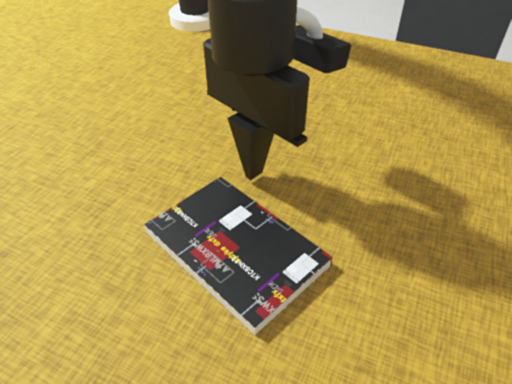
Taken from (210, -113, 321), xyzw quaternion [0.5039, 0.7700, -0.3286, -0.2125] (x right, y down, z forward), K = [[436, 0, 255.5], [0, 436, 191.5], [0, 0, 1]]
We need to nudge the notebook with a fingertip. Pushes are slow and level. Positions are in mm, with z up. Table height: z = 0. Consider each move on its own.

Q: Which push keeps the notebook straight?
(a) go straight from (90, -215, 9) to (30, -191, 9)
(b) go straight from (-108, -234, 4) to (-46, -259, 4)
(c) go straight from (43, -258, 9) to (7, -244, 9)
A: (c)

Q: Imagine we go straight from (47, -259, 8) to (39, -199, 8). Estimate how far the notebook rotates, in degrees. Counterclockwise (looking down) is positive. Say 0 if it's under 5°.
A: 12

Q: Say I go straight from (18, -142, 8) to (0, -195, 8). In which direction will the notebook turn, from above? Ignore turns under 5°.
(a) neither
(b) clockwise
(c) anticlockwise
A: a

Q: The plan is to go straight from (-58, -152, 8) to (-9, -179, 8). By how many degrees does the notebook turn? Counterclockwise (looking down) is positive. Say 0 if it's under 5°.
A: -21

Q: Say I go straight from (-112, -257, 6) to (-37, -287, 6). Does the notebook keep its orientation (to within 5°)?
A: No
